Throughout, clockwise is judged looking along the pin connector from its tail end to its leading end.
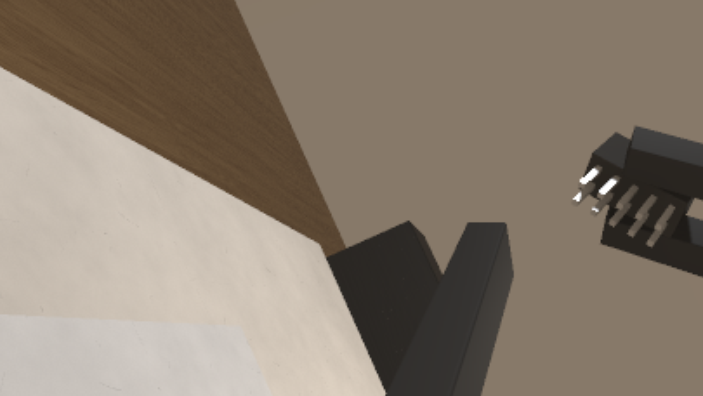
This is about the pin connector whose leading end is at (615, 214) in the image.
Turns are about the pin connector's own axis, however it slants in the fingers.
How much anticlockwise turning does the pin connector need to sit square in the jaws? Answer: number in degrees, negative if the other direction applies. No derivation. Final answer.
-4.5

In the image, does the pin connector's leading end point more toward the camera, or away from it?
Toward

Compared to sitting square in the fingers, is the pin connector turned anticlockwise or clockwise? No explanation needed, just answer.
Anticlockwise
